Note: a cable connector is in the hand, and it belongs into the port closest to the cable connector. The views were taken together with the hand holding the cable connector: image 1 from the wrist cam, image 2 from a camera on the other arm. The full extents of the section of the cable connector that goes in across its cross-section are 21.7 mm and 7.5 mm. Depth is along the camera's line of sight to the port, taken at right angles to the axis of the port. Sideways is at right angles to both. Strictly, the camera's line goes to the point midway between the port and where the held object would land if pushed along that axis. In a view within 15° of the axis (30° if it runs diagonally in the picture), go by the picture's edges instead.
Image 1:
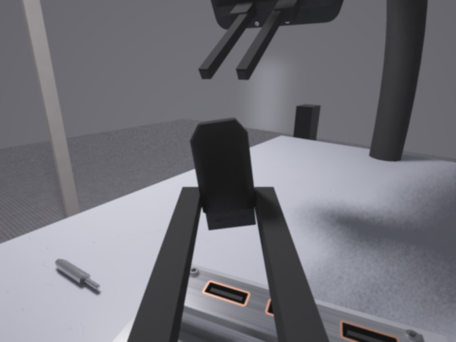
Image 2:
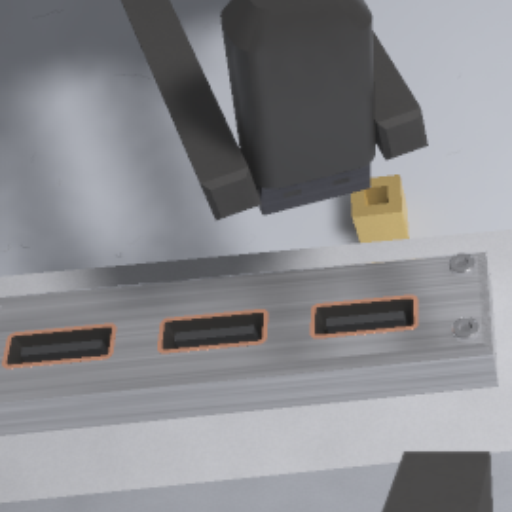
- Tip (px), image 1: (232, 223)
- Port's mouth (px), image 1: (226, 292)
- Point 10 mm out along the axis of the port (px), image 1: (226, 277)
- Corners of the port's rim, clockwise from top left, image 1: (209, 281), (248, 293), (244, 305), (203, 292)
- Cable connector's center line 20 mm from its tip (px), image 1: (226, 183)
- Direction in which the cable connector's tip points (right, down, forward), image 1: [0.14, 0.95, 0.29]
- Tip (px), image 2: (311, 189)
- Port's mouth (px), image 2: (364, 316)
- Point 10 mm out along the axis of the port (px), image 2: (356, 289)
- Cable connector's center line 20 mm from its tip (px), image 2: (305, 112)
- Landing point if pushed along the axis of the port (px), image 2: (353, 315)
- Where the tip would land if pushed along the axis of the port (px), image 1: (230, 295)
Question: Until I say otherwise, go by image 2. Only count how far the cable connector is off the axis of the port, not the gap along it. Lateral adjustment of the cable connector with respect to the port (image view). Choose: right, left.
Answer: Right
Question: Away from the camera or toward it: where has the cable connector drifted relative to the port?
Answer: Away from it
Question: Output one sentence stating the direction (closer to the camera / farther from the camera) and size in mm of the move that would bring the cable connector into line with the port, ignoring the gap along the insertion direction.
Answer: Move it 1 mm closer to the camera.
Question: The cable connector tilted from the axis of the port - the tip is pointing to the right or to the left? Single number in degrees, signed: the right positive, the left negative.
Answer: -9
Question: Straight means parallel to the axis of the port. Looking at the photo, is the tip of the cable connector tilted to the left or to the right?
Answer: To the left.
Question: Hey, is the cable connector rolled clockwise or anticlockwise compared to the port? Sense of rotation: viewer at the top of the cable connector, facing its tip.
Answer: Anticlockwise
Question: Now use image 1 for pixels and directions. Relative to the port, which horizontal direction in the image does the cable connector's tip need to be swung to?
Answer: Left
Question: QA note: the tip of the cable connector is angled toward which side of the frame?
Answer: Right
